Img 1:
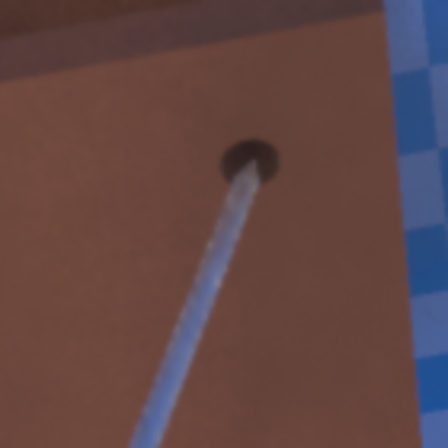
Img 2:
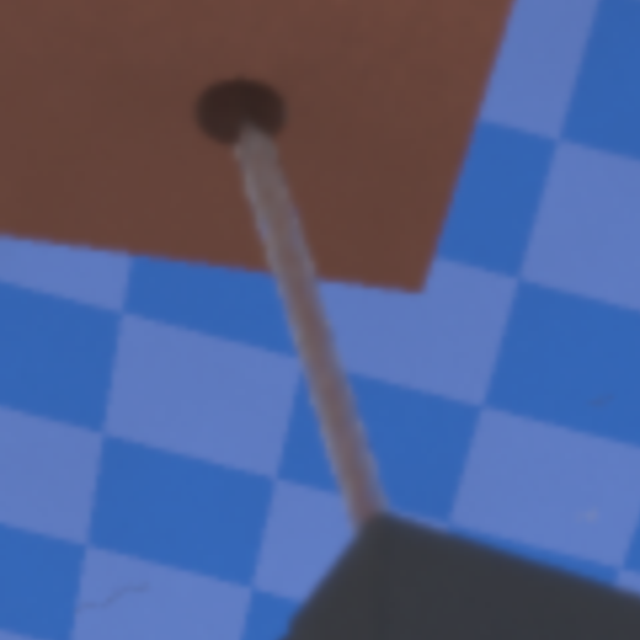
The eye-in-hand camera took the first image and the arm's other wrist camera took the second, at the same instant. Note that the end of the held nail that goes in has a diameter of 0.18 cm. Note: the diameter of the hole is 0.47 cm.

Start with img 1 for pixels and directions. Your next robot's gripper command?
Swing the held nail's rear end 15.8° right and 7.1° to the far side, pivoting on its tip. Then slide it straight in.
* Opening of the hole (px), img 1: [250, 164]
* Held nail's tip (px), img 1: [253, 161]
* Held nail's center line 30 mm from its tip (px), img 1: [156, 412]
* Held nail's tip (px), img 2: [246, 121]
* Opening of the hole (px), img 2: [240, 113]
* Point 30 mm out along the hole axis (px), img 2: [228, 589]
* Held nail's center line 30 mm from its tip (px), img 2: [356, 473]
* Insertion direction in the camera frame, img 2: [0.01, -0.83, 0.56]
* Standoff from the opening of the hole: 0.2 mm
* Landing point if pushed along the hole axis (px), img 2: [246, 118]
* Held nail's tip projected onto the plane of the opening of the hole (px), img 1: [253, 159]
